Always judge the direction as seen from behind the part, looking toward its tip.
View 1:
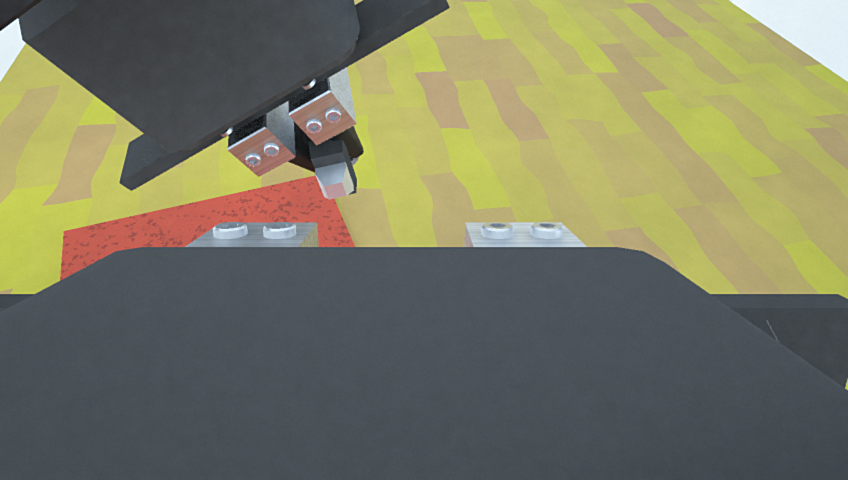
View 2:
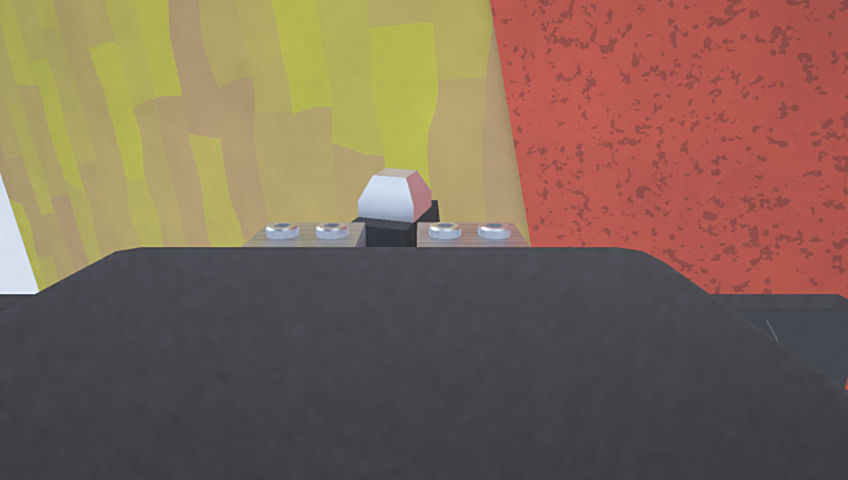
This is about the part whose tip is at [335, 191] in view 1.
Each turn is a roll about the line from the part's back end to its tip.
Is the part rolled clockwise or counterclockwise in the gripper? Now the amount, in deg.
18° counterclockwise
